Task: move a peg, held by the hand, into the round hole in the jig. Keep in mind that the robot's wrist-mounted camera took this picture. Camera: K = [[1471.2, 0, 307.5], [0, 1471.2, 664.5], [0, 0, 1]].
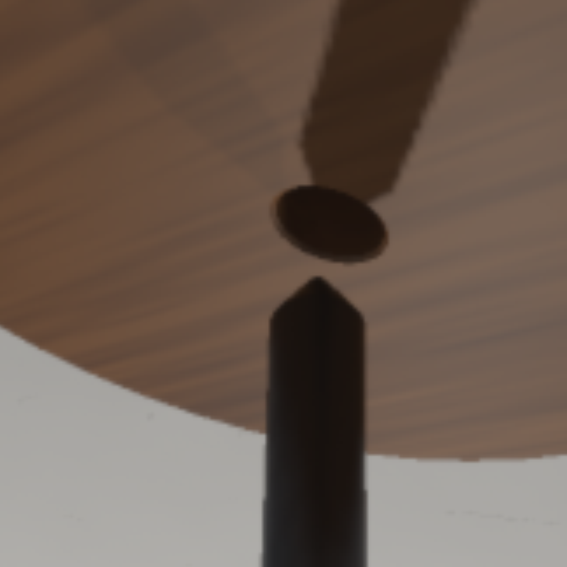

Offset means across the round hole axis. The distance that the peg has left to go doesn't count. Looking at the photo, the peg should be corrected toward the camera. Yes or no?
Yes
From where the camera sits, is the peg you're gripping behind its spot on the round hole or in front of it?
Behind
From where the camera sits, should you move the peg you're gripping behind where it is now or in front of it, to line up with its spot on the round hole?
In front
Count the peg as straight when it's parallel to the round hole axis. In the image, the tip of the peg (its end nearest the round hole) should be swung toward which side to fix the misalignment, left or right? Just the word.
right
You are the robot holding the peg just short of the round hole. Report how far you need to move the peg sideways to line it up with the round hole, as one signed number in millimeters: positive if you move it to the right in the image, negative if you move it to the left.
-0.6 mm
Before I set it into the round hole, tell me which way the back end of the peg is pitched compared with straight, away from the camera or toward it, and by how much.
Toward the camera by 13°
